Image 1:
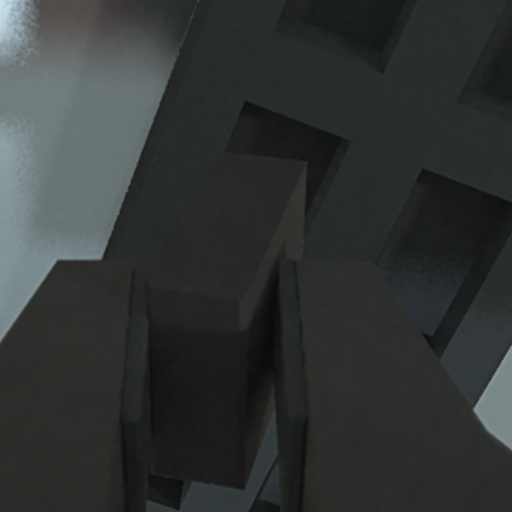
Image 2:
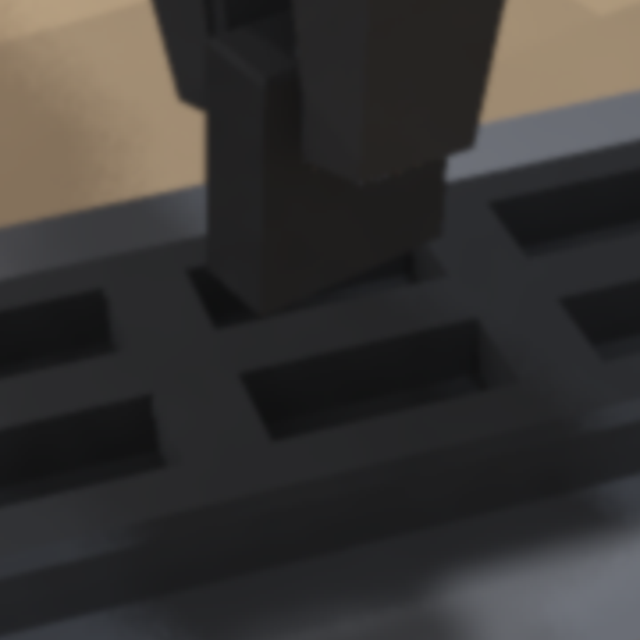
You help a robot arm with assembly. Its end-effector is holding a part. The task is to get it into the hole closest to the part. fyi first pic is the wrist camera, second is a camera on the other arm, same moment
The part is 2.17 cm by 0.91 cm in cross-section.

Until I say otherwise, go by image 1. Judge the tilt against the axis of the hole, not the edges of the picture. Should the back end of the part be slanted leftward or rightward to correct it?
It should be slanted rightward.
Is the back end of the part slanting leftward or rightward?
It slants leftward.
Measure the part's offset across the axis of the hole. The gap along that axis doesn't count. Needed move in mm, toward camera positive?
-4.2 mm
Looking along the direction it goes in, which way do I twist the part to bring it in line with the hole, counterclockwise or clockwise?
Twist it 20° clockwise.
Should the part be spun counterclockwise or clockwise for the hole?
Clockwise
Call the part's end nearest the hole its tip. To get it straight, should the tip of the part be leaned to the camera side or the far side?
Lean it 2° to the far side.
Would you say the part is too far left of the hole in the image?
No
